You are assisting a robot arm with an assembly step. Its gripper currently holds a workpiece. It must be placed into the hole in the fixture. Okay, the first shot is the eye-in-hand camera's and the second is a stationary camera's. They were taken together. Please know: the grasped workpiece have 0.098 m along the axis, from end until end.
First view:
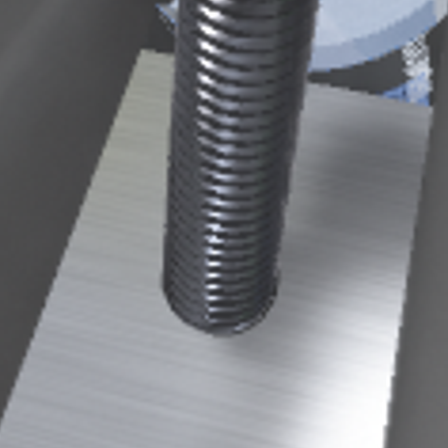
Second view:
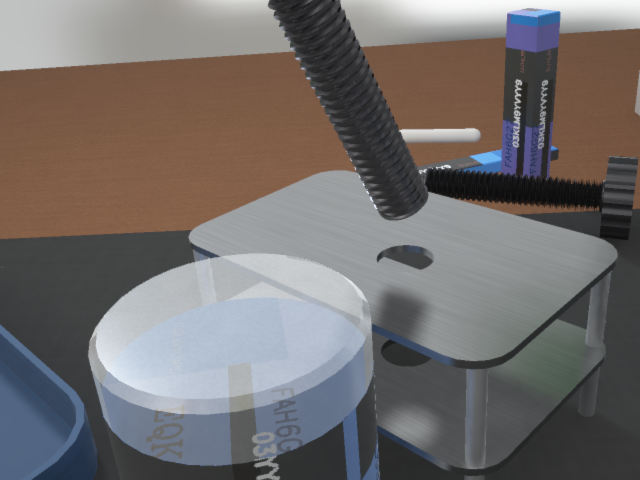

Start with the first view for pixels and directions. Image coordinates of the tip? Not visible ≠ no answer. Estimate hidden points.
(217,286)
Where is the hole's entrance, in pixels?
(223,278)
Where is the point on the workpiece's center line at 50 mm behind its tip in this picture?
(241,66)
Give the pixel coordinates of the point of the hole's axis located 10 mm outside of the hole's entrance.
(213,268)
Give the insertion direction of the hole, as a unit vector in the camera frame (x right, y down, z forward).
[0.14, 0.36, 0.92]
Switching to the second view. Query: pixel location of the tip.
(403,203)
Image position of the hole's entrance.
(405,258)
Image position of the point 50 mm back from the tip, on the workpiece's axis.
(331,58)
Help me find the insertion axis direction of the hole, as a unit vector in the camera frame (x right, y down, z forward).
[0.08, 0.89, 0.44]
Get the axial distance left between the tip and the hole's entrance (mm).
16 mm
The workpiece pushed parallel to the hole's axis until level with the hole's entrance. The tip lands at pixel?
(404,252)
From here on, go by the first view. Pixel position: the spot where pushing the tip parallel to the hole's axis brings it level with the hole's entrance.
(234,301)
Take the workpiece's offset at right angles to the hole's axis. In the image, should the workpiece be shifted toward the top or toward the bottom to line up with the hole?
Toward the top
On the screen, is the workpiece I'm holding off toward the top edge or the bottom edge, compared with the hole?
bottom
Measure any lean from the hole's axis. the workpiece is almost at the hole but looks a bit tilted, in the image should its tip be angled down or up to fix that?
its tip should be angled up.
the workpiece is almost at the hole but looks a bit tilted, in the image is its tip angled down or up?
its tip is angled down.
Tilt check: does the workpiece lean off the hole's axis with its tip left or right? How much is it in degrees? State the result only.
left, 11 degrees
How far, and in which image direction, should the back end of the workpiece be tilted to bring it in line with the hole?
11° to the left
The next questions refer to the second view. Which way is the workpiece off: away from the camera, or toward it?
away
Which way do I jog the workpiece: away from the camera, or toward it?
toward
